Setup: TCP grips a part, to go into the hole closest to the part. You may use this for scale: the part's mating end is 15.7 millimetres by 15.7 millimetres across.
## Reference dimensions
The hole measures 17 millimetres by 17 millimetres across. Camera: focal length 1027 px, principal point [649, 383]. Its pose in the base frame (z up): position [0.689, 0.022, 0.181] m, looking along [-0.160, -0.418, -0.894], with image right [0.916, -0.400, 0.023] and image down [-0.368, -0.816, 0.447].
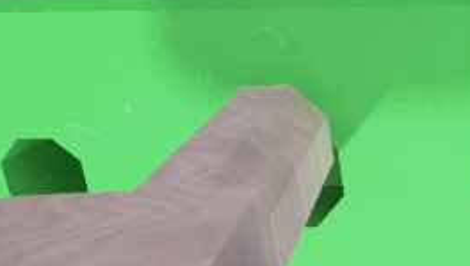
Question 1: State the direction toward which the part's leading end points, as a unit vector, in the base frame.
[-0.13, 0.05, -0.99]
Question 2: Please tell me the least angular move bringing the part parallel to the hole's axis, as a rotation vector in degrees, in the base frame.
[-3, -8, 0]
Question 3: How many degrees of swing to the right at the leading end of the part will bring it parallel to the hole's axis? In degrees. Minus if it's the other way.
+8
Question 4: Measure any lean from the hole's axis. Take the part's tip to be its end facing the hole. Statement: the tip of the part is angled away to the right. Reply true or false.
false
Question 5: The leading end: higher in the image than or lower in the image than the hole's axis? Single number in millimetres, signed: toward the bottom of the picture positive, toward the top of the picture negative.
-5.7
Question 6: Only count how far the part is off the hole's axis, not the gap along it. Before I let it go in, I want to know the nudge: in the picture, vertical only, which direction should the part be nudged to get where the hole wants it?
Down
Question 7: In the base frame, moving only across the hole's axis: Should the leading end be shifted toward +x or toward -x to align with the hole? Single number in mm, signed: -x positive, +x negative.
+2.7
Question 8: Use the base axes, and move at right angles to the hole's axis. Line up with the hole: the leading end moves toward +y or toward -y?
-y
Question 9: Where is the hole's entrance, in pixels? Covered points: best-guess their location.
[284, 173]
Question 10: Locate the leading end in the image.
[275, 139]
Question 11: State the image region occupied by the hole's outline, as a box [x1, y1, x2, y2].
[224, 116, 343, 228]
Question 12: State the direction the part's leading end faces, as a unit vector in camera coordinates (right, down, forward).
[-0.16, -0.43, 0.89]
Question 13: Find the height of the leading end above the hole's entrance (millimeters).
2.5 mm
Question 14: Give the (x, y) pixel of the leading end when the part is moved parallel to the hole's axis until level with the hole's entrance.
[281, 135]
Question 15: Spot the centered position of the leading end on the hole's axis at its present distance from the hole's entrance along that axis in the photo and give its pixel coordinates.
[279, 178]
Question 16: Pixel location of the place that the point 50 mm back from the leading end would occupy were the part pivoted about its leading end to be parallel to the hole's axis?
[128, 254]
